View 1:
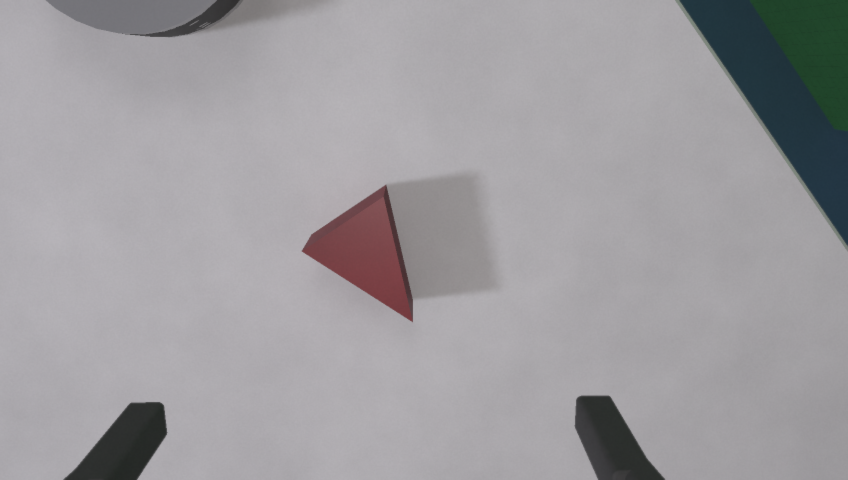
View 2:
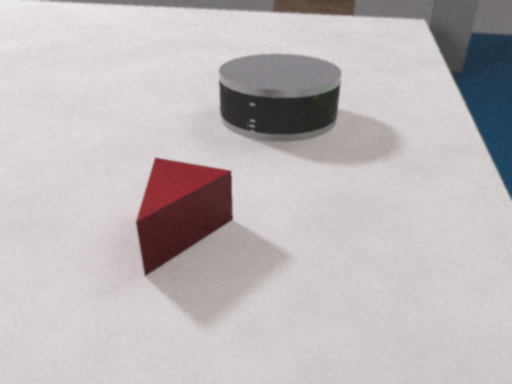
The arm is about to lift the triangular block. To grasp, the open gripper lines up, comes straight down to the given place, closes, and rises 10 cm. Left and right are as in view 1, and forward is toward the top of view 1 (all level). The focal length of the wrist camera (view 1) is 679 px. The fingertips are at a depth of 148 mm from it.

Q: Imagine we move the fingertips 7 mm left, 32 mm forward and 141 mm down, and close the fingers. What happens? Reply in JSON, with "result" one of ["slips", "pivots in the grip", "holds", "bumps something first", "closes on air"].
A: {"result": "closes on air"}
